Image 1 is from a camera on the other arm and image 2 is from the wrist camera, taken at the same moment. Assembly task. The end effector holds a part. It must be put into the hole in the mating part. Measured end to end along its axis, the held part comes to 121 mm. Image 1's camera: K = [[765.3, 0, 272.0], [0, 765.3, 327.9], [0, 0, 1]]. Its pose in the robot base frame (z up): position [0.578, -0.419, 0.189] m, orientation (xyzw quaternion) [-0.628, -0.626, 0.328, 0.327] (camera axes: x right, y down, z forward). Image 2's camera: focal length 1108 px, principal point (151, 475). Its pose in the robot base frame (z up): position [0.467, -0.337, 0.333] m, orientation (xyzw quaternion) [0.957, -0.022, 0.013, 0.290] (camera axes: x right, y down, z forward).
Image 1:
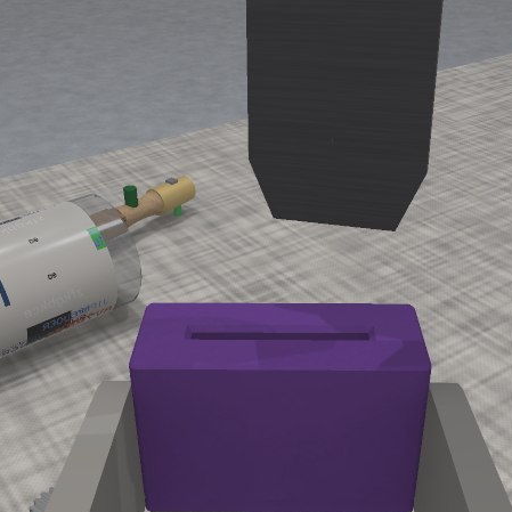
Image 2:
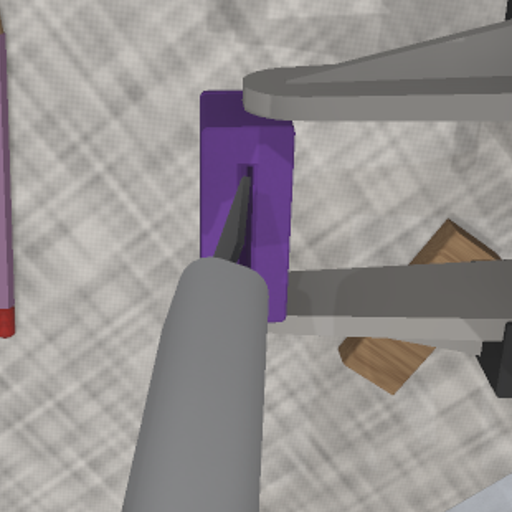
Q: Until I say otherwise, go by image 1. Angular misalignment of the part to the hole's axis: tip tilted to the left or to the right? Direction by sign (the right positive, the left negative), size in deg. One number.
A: 0

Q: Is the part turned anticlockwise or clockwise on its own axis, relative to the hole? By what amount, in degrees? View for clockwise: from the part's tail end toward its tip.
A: Clockwise, 18°

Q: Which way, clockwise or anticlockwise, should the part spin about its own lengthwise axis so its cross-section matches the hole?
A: Anticlockwise

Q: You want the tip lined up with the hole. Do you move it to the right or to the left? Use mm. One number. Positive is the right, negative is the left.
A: -6.9

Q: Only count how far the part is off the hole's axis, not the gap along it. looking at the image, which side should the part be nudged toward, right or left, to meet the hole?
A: left

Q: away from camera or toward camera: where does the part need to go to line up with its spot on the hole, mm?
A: toward camera, 4.6 mm

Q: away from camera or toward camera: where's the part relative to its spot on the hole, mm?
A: away from camera, 4.6 mm

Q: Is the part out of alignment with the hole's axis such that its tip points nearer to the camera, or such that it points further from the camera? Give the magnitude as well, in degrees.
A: Nearer, 5°

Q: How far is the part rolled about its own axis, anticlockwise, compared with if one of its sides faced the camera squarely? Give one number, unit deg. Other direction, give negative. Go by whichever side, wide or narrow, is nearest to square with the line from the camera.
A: -14
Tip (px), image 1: (333, 224)
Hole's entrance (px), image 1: (280, 332)
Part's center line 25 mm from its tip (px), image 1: (340, 26)
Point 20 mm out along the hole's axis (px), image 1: (280, 198)
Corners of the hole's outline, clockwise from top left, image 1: (191, 327), (368, 328), (370, 337), (190, 336)
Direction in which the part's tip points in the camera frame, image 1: [0.00, 0.89, 0.45]
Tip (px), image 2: (226, 223)
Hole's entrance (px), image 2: (245, 230)
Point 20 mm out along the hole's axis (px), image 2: (251, 271)
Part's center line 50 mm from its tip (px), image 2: (209, 350)
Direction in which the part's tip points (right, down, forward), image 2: [0.11, -0.55, 0.83]
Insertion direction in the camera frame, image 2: [0.02, -0.55, 0.83]
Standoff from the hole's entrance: 14.6 mm
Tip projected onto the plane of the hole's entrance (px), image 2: (224, 195)
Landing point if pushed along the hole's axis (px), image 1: (329, 316)

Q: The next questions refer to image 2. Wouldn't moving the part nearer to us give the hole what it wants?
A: No

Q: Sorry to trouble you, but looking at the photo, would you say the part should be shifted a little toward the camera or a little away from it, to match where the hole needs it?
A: away
